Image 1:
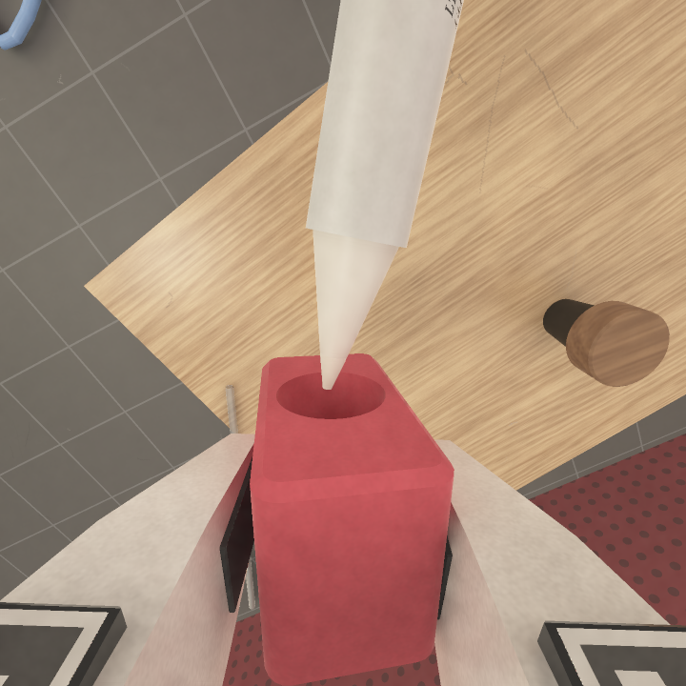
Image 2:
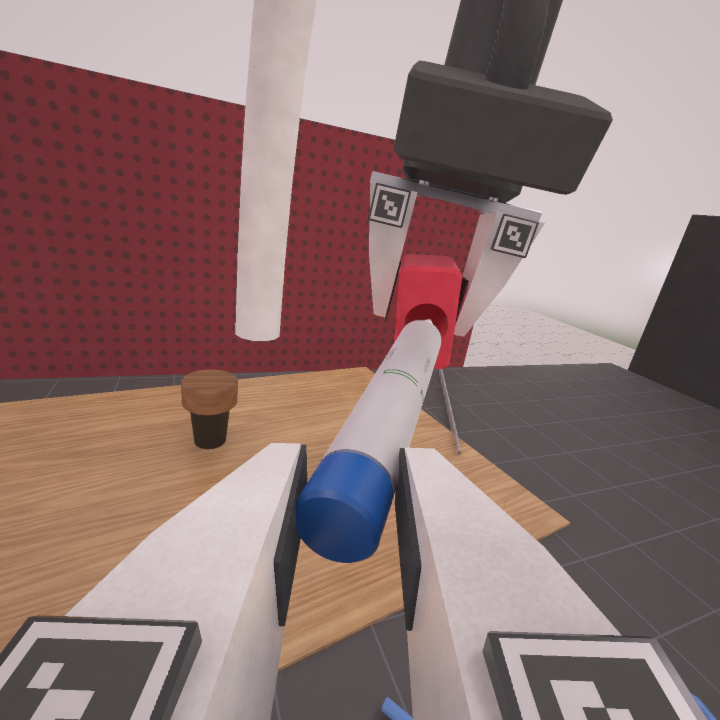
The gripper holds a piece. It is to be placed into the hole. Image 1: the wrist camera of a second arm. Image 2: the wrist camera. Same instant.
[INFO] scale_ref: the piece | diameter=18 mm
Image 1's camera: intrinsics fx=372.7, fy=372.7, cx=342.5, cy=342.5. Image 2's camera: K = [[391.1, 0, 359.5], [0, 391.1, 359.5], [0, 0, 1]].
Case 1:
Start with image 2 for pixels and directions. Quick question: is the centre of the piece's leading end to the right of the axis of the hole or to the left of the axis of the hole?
right
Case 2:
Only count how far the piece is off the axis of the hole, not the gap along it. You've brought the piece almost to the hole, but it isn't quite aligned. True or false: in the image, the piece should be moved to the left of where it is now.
True
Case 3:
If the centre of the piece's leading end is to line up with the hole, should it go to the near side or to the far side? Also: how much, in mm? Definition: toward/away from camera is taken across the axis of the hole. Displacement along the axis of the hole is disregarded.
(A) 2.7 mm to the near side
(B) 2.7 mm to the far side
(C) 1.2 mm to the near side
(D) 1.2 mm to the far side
B
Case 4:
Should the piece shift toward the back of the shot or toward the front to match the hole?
Toward the back
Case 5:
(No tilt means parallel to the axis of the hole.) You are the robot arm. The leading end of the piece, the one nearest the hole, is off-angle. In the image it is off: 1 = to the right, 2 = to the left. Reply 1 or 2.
1
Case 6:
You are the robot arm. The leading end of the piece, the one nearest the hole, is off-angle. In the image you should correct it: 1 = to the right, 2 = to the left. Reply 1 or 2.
2
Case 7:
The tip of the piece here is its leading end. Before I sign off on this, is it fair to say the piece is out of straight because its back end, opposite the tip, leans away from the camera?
No
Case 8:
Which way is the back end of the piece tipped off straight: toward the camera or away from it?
The back end is tipped toward the camera.
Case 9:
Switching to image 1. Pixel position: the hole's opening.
x=331, y=392
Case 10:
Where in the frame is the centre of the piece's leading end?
x=327, y=387
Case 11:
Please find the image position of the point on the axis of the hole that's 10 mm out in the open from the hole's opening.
x=331, y=346
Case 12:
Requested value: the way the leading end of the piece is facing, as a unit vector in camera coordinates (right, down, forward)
[-0.19, 0.94, 0.28]
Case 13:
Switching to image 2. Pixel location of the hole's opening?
x=425, y=324
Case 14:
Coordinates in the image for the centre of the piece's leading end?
x=429, y=320
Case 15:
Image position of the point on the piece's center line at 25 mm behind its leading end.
x=421, y=337
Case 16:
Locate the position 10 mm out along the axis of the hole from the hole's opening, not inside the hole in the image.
x=426, y=331
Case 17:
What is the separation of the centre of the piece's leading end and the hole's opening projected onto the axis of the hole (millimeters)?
2.4
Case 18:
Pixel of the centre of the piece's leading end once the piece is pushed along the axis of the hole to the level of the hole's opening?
x=428, y=319
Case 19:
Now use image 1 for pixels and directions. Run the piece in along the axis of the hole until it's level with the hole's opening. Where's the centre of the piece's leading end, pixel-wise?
x=327, y=399
